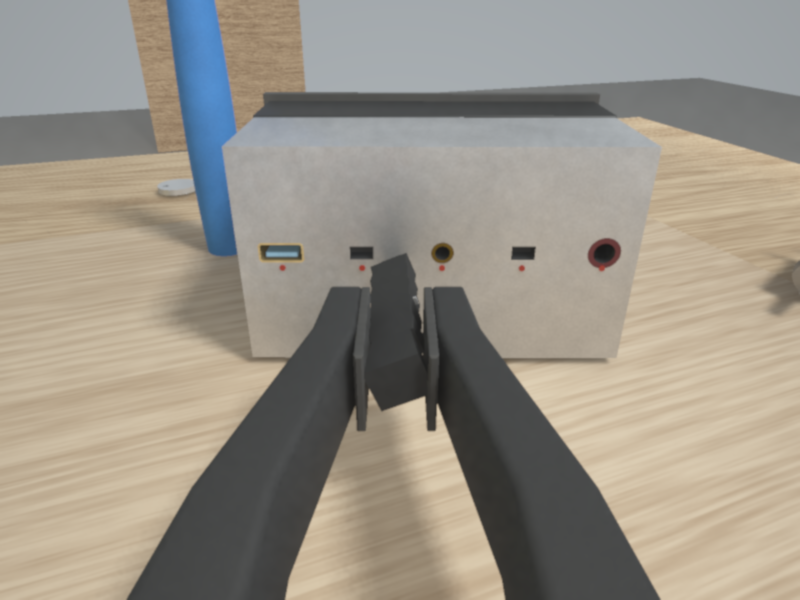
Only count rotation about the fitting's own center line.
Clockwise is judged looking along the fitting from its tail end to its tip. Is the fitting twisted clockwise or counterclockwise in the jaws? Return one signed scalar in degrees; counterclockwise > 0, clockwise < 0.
+22.2
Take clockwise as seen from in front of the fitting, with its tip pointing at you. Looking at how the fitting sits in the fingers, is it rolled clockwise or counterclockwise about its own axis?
Clockwise
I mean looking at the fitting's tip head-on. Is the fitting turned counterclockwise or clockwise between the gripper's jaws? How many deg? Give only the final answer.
22.2 degrees clockwise
